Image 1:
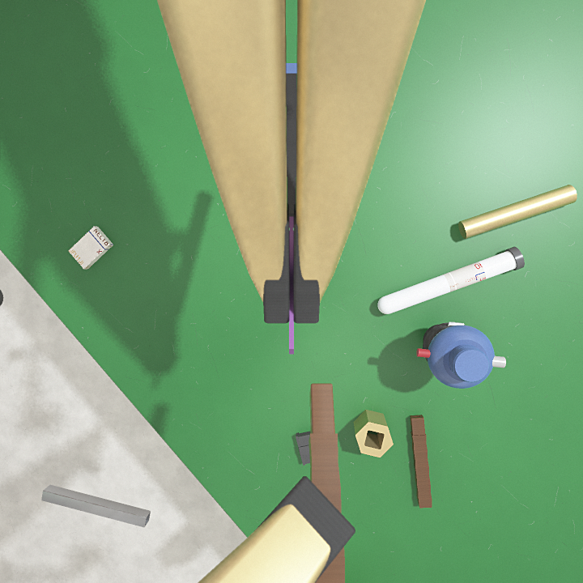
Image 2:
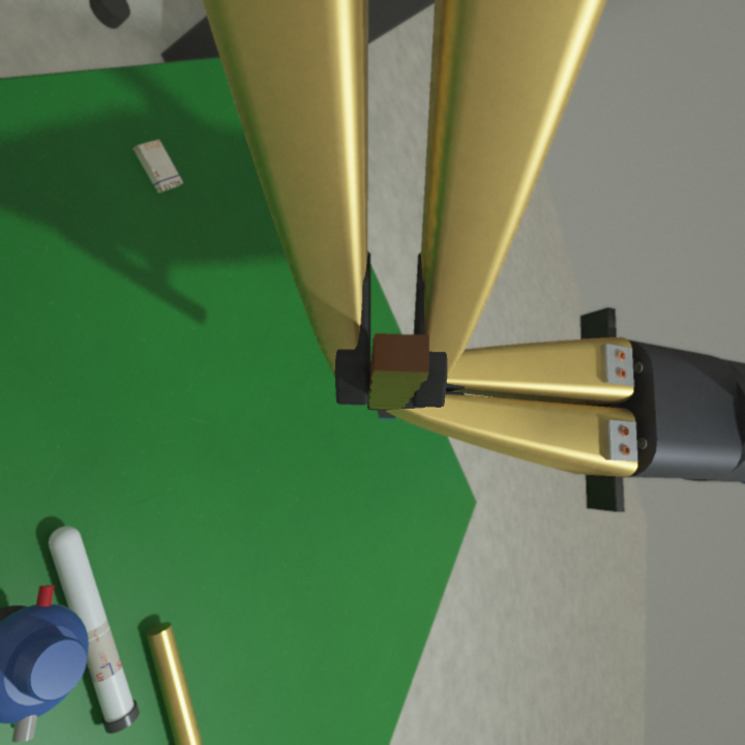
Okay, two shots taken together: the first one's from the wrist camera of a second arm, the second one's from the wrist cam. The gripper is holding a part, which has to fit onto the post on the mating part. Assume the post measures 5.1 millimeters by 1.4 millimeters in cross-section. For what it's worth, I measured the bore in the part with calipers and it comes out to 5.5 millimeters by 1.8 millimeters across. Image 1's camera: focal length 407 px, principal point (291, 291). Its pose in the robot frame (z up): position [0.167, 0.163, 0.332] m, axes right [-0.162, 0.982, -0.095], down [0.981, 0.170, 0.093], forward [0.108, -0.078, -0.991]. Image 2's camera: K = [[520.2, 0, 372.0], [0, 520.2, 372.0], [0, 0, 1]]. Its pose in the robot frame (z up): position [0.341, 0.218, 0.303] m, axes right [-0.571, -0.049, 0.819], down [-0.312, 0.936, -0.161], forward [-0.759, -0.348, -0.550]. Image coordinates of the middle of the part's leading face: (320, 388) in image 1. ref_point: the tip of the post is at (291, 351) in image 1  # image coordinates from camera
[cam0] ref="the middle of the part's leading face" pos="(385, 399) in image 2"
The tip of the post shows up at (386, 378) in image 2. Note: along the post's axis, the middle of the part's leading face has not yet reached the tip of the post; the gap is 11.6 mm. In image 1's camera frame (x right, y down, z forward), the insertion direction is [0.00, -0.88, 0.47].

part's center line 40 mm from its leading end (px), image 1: (326, 544)
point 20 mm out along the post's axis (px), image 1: (291, 417)
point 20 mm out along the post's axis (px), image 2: (386, 368)
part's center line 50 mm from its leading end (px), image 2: (393, 375)
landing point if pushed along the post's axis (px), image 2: (385, 403)
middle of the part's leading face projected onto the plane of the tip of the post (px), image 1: (319, 351)

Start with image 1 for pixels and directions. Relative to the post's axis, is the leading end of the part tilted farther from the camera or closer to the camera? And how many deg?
farther, 3 deg

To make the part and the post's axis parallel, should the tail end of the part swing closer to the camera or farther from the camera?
farther

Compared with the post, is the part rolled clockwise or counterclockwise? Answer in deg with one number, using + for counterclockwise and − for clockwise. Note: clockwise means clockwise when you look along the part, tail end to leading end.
0

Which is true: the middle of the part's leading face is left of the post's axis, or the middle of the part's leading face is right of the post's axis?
right

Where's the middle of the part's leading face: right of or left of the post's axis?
right

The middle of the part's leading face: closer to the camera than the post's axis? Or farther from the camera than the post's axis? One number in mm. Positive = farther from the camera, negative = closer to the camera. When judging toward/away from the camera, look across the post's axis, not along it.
0.4
